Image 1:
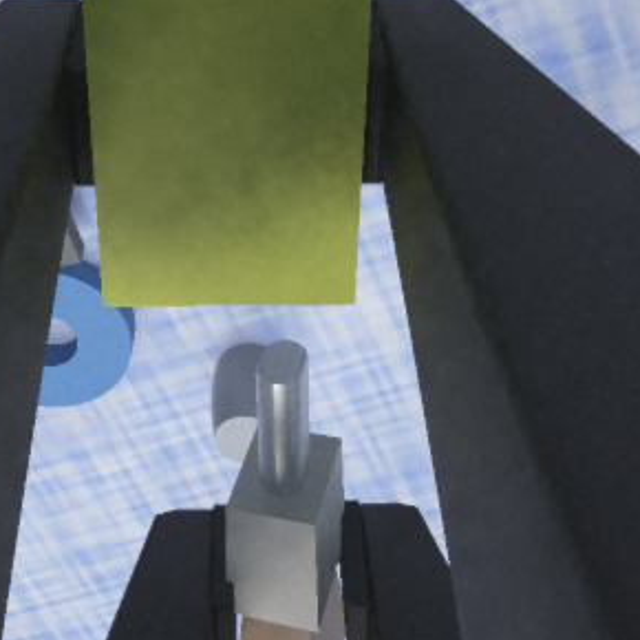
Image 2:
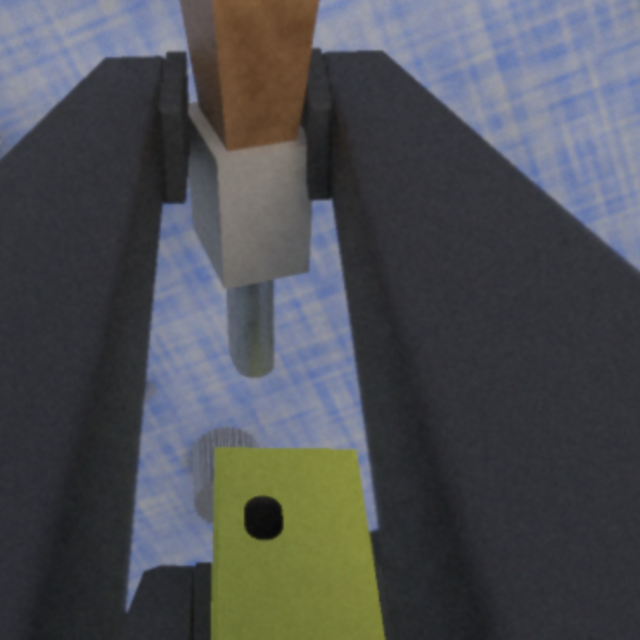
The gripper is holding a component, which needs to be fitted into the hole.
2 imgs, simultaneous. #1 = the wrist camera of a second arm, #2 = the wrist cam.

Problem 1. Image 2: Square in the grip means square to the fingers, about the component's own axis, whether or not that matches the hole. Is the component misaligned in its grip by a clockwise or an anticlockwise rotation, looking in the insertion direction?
Anticlockwise
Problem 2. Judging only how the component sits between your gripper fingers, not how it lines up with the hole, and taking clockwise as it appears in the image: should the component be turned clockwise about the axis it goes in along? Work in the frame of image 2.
Yes
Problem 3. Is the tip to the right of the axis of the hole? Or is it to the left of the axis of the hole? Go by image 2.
Left
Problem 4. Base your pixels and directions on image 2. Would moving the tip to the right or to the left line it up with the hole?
Right
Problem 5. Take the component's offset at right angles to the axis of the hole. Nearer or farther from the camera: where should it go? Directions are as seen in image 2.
nearer
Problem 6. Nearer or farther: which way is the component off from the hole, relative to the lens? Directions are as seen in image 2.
Farther
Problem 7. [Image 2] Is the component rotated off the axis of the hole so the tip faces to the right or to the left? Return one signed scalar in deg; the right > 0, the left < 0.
+2
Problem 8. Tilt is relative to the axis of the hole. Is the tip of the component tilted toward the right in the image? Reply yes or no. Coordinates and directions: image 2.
yes
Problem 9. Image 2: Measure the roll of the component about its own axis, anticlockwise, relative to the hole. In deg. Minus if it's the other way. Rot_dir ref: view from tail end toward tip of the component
+17
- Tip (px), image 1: x=282, y=361
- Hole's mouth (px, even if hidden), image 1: x=265, y=170
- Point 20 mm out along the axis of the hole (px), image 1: x=263, y=341
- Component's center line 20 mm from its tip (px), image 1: x=286, y=503
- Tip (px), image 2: x=251, y=359
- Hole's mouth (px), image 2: x=263, y=517
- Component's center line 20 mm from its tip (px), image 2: x=248, y=213
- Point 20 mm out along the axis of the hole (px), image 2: x=267, y=393
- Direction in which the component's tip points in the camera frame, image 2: [0.03, 0.90, 0.44]
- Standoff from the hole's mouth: 24 mm
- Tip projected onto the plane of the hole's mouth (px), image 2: x=248, y=508
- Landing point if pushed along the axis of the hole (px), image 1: x=285, y=162
